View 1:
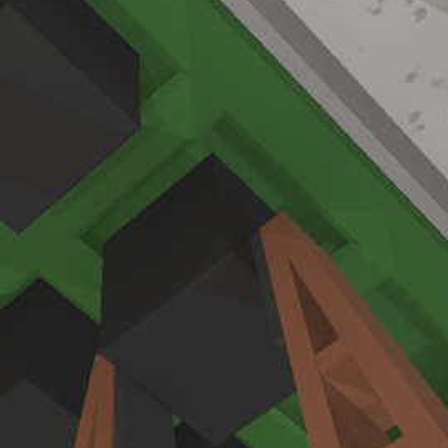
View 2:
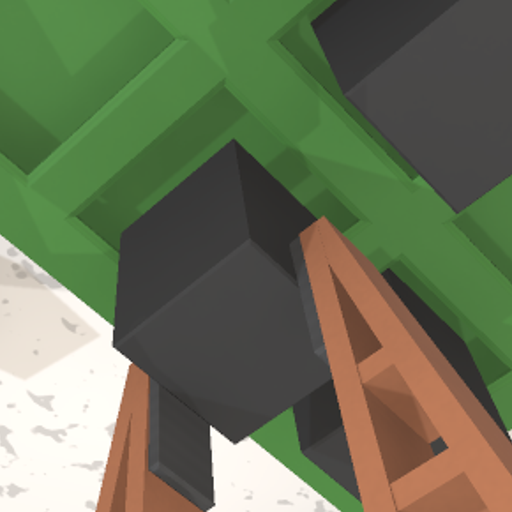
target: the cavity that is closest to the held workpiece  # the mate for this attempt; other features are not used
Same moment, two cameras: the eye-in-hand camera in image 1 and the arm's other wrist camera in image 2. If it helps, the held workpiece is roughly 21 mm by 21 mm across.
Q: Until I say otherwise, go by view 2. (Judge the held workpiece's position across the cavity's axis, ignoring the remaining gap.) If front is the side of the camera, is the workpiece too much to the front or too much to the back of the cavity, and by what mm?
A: Too much to the back, 1.2 mm.
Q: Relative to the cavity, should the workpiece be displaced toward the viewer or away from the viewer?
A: Toward the viewer
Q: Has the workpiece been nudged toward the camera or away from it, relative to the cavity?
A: Away from it
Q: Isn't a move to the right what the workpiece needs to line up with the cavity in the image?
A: No
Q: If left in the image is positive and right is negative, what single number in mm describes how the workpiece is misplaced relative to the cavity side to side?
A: -1.2 mm
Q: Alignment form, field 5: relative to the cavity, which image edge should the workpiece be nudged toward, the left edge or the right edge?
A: Left edge
